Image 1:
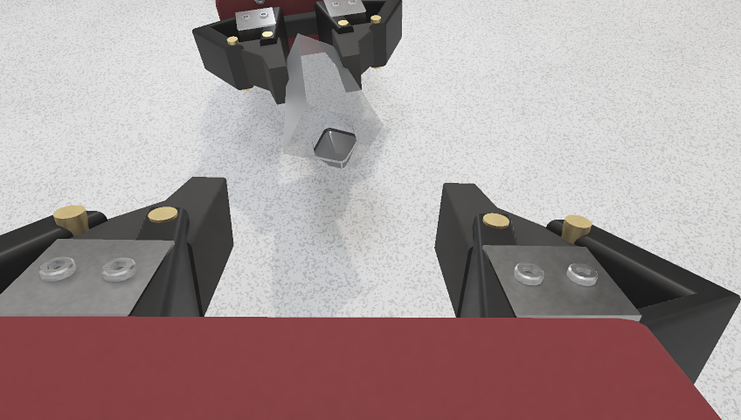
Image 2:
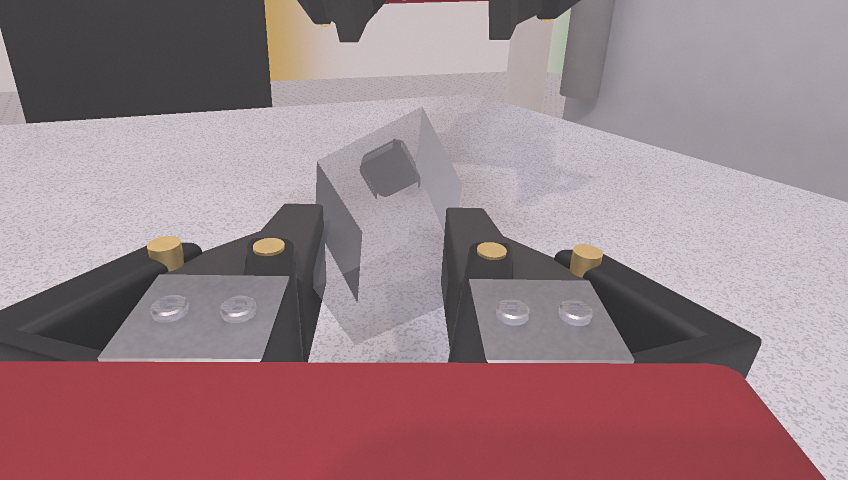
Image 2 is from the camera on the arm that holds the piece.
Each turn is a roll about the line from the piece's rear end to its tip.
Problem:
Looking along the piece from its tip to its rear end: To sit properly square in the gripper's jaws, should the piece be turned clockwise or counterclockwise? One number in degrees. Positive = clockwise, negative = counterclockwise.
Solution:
-29.7
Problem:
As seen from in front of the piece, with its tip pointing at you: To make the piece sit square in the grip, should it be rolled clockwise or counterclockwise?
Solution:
counterclockwise
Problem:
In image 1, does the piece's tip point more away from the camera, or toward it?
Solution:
toward
